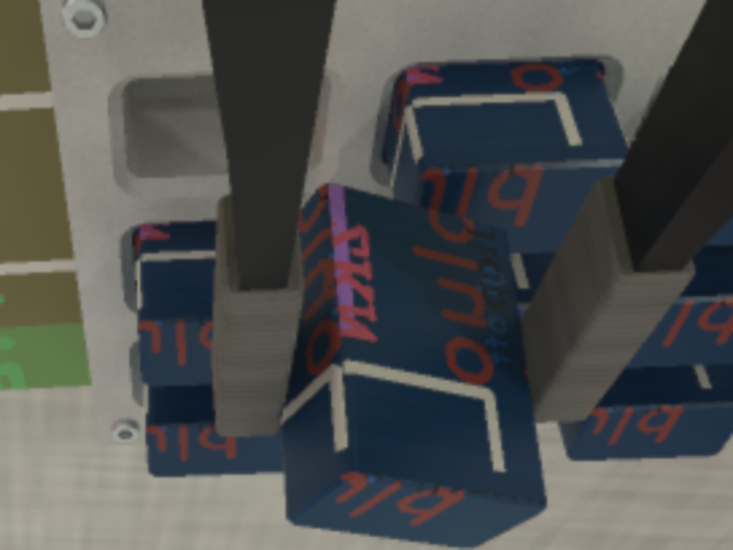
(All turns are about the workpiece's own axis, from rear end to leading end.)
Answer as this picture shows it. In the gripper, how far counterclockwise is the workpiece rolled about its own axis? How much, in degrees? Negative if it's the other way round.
-23.0
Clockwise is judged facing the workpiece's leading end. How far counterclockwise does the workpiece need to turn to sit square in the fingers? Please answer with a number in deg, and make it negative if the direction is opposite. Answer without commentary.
-23.0
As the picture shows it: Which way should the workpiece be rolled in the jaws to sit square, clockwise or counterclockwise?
Counterclockwise
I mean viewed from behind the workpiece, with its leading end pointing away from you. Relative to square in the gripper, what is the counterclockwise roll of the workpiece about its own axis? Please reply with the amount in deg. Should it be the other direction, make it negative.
-23.0
